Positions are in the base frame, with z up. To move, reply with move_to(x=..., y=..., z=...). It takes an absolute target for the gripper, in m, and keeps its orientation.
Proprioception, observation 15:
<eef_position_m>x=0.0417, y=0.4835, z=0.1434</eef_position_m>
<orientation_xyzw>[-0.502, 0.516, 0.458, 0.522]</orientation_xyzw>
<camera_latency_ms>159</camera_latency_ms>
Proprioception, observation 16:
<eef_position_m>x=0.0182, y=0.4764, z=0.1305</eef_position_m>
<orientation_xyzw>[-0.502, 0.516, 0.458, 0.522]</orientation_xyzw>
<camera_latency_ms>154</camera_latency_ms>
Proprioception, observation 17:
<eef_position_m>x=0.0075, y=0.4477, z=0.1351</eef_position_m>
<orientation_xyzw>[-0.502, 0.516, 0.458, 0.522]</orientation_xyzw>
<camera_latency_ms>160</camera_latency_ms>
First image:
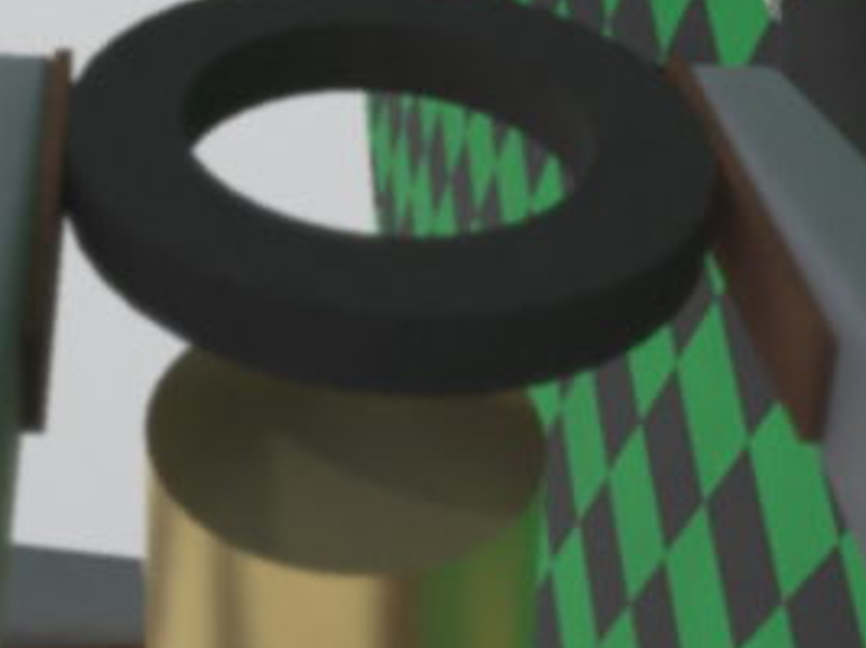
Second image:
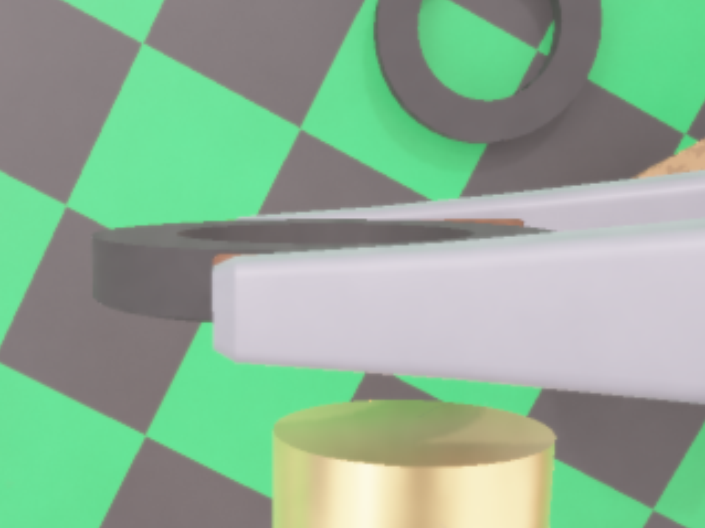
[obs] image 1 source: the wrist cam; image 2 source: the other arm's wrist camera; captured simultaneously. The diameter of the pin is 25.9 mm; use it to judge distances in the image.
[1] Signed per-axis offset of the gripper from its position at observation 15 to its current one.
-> x=-0.0342, y=-0.0358, z=-0.0083
